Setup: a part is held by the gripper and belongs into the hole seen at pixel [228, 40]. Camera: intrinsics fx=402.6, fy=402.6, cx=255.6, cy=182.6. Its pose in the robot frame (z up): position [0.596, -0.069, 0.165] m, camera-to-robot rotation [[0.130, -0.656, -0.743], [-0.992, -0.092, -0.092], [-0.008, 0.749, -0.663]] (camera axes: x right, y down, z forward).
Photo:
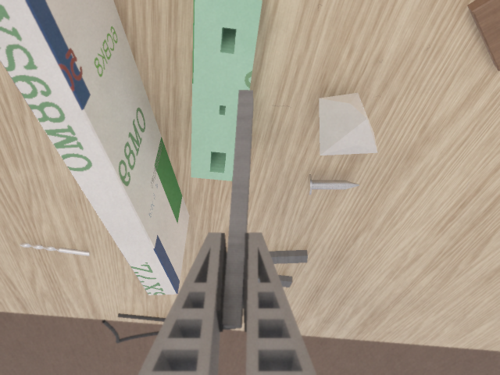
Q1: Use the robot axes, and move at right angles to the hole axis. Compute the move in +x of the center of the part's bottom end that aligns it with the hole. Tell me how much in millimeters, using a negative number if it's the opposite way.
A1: 10.2
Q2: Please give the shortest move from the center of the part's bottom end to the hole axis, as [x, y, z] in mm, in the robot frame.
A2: [10.2, 8.7, 0.0]
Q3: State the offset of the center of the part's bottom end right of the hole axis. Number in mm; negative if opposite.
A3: 8.3
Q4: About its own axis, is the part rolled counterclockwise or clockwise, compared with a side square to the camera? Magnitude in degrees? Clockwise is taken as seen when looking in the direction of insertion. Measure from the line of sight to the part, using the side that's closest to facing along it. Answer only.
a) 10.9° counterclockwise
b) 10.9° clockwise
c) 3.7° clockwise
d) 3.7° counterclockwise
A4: d
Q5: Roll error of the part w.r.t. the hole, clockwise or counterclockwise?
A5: counterclockwise
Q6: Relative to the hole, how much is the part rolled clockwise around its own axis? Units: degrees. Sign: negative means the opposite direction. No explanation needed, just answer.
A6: -7.4
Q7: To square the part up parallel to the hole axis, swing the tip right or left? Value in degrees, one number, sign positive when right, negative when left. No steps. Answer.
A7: -0.3
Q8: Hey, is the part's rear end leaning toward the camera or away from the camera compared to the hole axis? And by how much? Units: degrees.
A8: away, 17.3°
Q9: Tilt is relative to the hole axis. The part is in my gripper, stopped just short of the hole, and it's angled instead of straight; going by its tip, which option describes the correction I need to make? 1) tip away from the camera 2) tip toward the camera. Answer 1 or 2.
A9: 1
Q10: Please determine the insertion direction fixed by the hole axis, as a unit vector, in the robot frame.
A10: [0.00, 0.00, -1.00]
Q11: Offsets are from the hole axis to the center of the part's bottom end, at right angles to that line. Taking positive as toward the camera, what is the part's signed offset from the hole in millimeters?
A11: -10.5 mm
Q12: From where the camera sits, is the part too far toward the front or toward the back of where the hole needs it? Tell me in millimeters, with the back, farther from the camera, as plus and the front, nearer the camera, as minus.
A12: +10.5 mm
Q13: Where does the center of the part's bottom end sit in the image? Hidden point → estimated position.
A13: (246, 97)
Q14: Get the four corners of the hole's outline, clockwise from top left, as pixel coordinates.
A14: (222, 27), (236, 29), (234, 53), (220, 52)
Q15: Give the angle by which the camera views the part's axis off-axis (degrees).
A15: 53.8°
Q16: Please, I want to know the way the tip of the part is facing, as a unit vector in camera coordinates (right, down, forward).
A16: [0.04, -0.91, 0.41]
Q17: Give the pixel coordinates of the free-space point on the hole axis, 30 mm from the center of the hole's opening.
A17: (223, 86)
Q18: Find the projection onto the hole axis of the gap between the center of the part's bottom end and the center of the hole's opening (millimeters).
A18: 20.8 mm
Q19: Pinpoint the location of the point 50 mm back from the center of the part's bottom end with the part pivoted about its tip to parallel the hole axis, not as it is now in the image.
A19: (242, 202)
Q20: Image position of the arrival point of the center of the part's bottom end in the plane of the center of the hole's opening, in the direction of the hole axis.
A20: (247, 66)
